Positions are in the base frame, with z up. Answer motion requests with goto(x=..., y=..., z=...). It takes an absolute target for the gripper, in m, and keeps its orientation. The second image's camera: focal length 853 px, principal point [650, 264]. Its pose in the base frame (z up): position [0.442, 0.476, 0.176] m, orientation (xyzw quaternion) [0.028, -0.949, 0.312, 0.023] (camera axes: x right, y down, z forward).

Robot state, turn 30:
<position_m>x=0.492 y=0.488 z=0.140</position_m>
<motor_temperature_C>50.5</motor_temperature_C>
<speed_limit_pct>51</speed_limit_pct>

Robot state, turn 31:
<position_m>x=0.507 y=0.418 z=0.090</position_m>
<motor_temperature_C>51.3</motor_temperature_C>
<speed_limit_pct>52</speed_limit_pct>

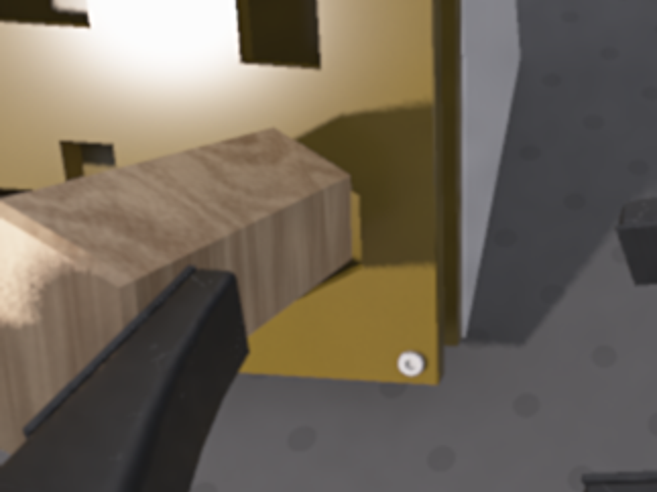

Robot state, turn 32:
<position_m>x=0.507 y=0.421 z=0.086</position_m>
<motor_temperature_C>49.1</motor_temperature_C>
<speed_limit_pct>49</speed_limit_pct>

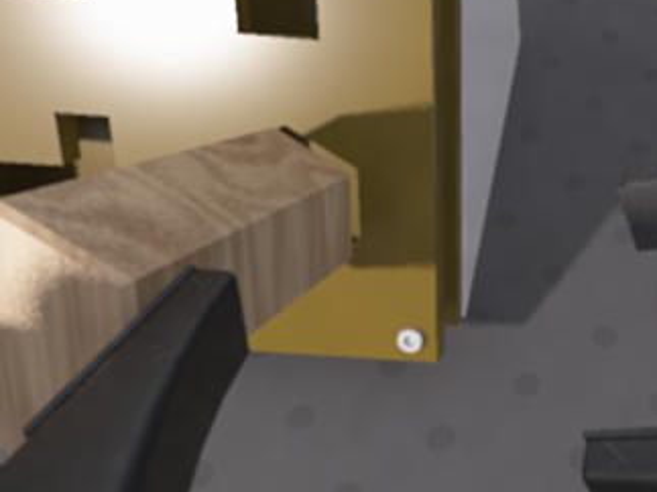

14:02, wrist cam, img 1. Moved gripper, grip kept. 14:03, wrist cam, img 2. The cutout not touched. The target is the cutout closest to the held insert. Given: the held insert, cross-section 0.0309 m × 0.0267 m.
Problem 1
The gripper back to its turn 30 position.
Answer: goto(x=0.492, y=0.488, z=0.140)

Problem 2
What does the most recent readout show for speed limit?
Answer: 49%

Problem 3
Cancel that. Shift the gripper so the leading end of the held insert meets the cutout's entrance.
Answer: goto(x=0.510, y=0.412, z=0.077)
